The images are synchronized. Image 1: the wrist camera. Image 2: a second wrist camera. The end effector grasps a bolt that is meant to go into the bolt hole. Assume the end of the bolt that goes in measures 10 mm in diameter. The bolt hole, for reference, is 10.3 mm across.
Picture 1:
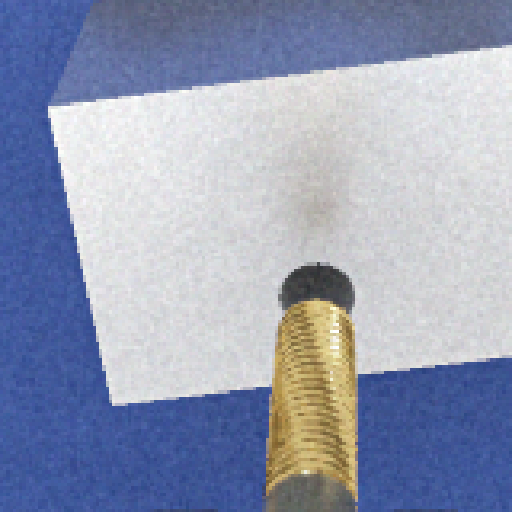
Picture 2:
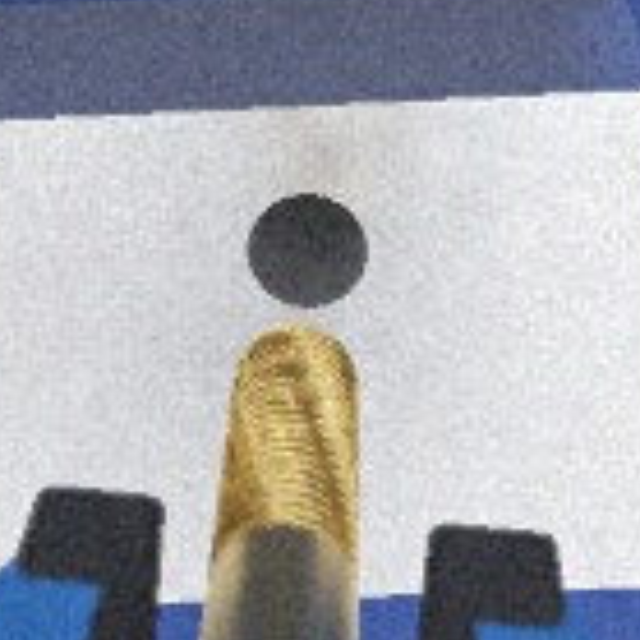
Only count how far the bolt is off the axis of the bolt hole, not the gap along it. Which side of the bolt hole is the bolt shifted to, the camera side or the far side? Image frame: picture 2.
The far side, 4.5 mm.

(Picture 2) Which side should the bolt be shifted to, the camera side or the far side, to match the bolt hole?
The camera side, 4.5 mm.
